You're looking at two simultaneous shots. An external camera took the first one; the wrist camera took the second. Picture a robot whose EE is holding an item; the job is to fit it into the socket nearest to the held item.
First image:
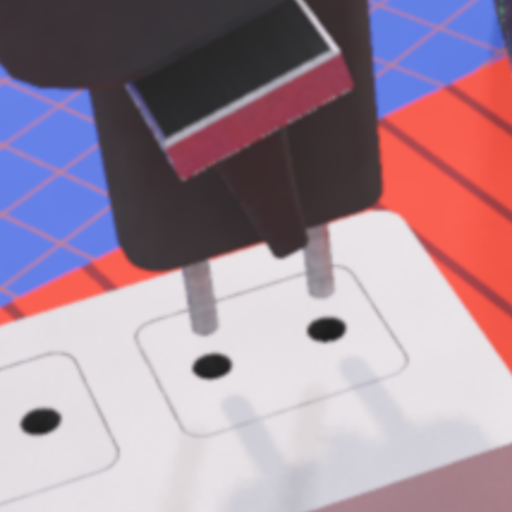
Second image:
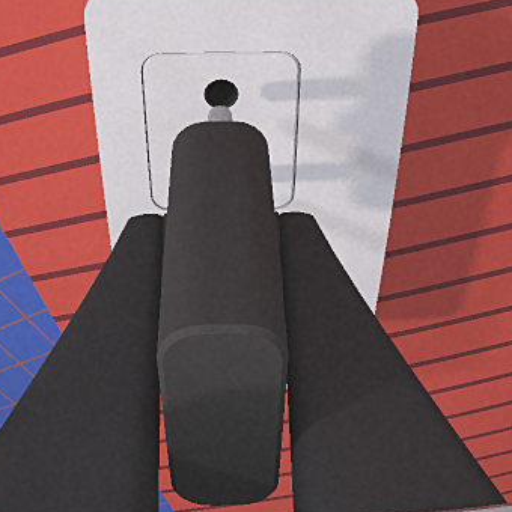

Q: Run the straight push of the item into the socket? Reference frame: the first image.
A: Yes. It's lined up and straight, so slide it straight in.

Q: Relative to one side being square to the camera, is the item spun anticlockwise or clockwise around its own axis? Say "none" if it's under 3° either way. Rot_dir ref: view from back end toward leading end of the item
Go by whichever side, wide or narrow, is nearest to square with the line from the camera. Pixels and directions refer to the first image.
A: Anticlockwise

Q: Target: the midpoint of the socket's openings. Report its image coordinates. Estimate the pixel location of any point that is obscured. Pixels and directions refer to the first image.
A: (269, 347)

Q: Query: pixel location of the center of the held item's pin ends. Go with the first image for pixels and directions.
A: (264, 310)

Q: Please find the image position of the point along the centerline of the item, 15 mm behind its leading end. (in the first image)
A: (253, 232)

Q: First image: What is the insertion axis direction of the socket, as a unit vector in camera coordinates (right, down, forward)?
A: [0.07, 0.71, 0.71]

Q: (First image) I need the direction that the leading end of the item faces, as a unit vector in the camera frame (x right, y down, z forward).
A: [0.07, 0.71, 0.70]

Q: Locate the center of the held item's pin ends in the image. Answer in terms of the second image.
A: (220, 157)

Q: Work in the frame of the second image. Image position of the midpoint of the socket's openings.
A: (221, 136)

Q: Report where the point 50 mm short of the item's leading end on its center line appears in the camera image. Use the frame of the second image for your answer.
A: (223, 365)

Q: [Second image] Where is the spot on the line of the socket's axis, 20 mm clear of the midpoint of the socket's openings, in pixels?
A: (222, 199)

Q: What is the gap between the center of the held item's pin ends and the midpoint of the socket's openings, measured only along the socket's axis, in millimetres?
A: 7 mm

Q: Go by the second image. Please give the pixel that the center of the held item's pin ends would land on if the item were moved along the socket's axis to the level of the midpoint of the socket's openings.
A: (220, 136)

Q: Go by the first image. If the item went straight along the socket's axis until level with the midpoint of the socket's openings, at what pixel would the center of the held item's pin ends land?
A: (269, 346)
